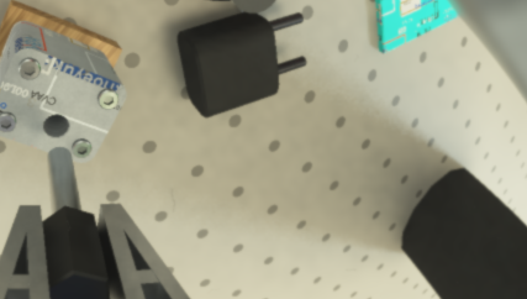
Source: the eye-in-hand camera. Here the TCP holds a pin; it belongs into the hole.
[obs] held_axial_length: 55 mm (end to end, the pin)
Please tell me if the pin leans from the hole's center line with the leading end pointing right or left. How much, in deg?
right, 1°
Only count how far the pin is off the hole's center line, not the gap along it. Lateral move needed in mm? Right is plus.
0.8 mm
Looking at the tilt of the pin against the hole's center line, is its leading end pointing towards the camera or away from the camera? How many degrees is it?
away, 5°
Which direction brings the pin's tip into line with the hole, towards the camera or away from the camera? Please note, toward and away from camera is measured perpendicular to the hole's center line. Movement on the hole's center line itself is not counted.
towards
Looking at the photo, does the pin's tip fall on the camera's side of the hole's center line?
no
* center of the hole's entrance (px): (56, 126)
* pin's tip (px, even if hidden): (59, 156)
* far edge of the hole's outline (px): (58, 137)
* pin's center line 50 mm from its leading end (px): (75, 279)
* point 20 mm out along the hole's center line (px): (63, 161)
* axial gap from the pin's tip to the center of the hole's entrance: 13.1 mm
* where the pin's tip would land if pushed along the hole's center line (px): (54, 134)
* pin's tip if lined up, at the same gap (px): (60, 148)
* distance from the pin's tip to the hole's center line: 2.7 mm
